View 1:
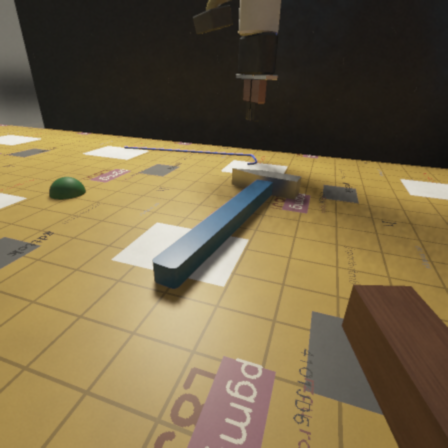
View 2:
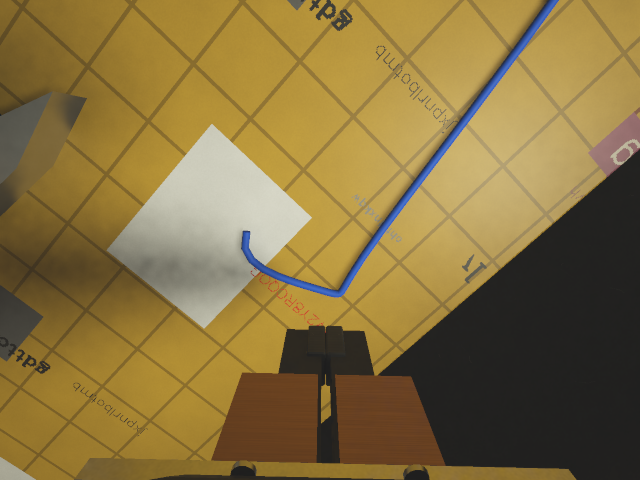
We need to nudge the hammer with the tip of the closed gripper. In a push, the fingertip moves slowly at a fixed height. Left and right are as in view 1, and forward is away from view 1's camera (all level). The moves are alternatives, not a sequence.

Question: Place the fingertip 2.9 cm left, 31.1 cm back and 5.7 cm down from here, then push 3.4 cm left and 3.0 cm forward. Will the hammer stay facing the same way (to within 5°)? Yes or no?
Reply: No

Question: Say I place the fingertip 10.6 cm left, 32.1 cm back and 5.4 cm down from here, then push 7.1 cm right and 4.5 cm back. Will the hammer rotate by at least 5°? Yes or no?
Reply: Yes

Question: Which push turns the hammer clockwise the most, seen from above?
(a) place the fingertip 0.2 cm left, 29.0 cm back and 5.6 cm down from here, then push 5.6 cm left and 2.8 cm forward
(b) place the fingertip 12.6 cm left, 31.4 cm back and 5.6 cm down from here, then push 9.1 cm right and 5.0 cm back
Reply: (a)

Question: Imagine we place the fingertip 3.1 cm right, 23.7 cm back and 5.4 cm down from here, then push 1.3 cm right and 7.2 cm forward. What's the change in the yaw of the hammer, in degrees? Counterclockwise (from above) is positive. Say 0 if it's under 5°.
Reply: 51

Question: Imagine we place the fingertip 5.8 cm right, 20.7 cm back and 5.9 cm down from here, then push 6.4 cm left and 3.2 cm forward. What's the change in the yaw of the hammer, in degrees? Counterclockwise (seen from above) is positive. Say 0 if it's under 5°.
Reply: 35
